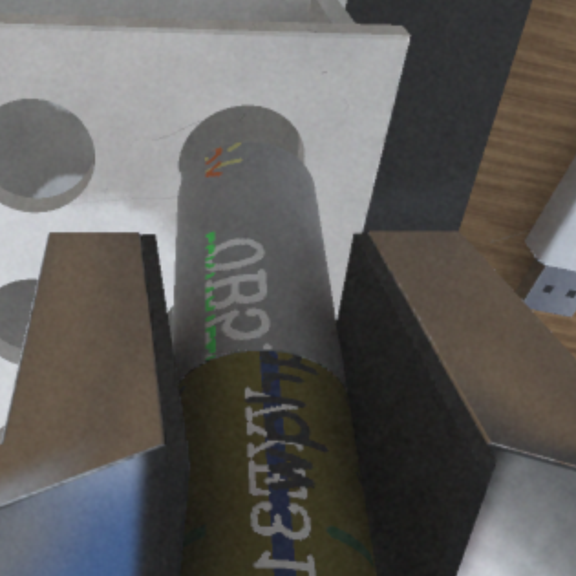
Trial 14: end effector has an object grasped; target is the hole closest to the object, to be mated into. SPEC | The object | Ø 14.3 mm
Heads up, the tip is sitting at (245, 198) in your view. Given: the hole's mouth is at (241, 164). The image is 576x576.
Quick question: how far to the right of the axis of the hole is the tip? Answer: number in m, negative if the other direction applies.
-0.0005
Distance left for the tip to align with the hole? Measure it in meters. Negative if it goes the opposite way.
-0.0005
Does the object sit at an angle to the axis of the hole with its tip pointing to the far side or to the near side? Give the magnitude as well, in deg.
5 deg to the near side
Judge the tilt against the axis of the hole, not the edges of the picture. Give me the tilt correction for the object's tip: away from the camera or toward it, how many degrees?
Away from the camera, 5°
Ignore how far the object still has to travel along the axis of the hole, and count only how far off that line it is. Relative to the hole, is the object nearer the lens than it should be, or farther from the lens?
Nearer
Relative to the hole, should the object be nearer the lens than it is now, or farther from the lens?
Farther
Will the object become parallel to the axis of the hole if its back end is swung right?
Yes
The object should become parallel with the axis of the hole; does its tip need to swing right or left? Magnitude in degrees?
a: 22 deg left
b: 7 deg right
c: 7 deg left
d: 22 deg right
c
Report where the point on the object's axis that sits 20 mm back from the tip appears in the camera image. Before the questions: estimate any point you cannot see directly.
(253, 329)
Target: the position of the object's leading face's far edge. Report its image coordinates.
(260, 248)
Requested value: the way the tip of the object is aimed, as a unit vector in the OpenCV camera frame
[0.11, -0.68, 0.73]
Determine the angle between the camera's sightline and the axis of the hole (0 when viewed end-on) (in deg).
28
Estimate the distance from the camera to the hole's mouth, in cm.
11.2 cm
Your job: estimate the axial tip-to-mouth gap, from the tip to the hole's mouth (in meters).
0.0161
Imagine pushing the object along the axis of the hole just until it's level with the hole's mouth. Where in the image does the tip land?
(227, 133)
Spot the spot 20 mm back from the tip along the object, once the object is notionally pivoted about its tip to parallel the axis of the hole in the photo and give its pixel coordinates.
(275, 308)
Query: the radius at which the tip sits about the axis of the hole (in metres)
0.0045
